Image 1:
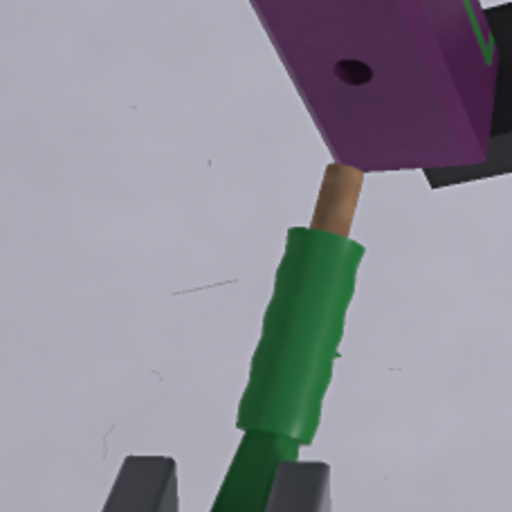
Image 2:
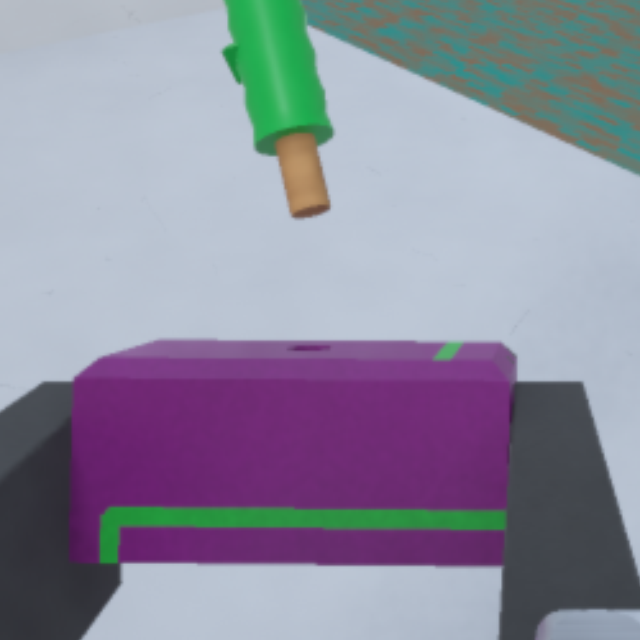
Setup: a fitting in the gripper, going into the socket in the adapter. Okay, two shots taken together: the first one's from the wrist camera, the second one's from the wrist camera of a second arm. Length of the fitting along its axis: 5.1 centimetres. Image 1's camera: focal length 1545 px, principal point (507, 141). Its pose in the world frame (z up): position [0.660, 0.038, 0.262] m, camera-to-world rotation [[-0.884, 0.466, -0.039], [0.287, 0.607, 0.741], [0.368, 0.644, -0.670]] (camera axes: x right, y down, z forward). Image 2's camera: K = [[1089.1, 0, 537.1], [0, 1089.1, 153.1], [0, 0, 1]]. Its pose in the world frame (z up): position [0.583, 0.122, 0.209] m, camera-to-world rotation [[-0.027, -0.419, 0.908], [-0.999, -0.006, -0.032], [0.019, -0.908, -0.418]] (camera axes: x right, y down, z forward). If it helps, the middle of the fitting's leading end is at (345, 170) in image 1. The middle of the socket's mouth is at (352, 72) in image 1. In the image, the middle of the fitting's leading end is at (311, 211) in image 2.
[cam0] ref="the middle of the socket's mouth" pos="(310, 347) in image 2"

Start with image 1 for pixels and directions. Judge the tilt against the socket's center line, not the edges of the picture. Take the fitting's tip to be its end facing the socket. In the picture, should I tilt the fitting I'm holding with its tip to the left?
Yes
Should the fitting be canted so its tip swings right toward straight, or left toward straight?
Left
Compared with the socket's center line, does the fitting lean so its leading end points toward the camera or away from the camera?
toward
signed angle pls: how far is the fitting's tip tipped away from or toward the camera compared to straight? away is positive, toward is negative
-20°
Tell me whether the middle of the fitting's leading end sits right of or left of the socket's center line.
right
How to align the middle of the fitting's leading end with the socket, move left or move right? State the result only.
left
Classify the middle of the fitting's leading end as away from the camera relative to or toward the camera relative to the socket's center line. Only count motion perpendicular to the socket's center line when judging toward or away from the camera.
toward
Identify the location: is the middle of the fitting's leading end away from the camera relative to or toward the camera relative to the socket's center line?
toward
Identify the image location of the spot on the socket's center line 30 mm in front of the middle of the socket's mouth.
(298, 343)
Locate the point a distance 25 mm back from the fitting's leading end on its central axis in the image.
(271, 440)
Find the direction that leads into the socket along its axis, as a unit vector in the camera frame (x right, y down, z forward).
[0.09, -0.79, 0.61]
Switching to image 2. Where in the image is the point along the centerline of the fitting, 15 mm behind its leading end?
(275, 57)
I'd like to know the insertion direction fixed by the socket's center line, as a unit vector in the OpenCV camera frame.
[0.00, 1.00, -0.06]
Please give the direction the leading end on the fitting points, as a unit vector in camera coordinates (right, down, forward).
[0.27, 0.92, -0.27]
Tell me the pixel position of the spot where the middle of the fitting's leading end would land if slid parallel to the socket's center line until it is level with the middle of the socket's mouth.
(308, 349)
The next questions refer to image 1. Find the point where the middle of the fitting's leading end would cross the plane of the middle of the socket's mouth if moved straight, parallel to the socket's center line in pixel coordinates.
(365, 70)
